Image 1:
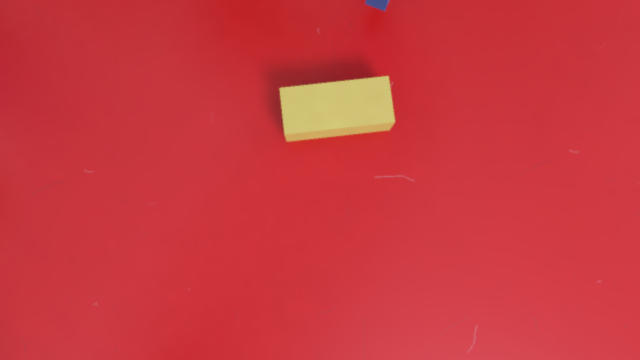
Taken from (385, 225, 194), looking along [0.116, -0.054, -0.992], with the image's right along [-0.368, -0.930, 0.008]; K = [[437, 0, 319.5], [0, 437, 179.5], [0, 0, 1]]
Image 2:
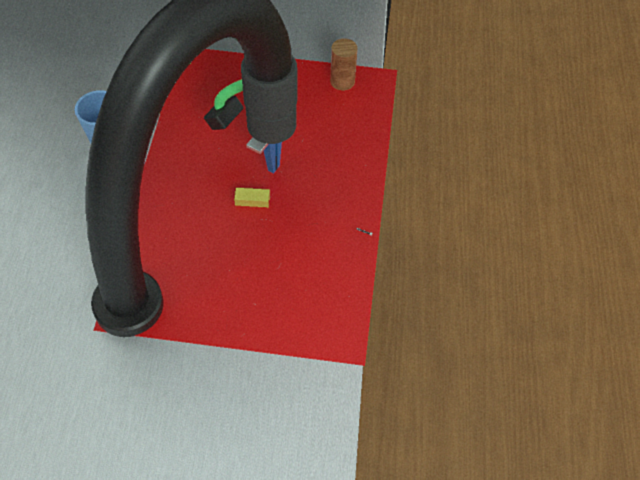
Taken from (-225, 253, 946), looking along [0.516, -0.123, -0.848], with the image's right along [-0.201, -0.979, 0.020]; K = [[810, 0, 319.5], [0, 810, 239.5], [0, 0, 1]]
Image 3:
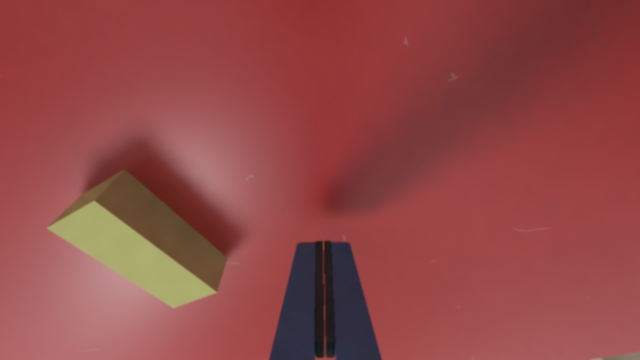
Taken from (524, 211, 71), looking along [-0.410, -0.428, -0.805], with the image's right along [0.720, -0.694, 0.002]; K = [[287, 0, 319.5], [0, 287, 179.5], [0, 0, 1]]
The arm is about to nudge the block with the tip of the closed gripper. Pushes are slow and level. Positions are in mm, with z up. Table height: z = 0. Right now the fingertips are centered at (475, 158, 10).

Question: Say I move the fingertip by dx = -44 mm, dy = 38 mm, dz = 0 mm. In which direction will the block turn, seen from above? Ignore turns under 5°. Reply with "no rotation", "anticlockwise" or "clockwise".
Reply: clockwise
